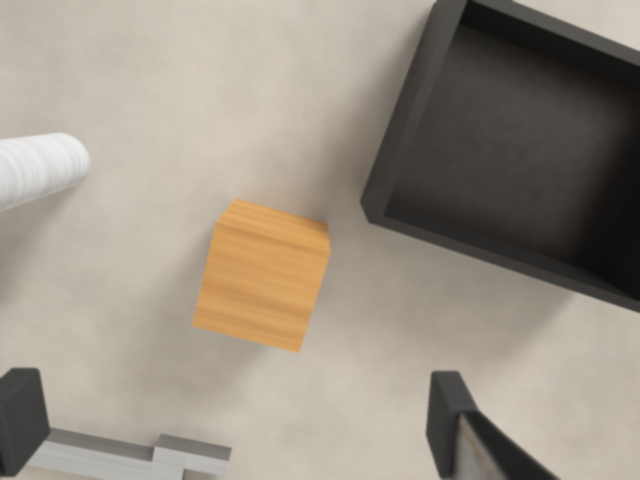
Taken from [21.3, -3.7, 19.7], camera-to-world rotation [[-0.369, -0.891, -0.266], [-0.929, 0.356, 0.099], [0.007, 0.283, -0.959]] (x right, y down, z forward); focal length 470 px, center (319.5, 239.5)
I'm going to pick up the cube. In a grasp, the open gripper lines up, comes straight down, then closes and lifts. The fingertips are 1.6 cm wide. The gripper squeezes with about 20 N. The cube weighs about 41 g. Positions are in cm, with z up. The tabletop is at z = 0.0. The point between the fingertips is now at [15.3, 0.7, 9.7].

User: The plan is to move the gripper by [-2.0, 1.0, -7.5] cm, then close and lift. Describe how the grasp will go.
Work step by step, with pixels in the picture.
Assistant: Open fingertips: [151, 335] and [379, 337]
Their height above the table: 2.2 cm
Way in: clear.
The fingers overlap it by 1.9 cm from their tips.
They meet a corner or a slope.
That's too steep for friction to hold.
Answer: It slips out as the fingers close.
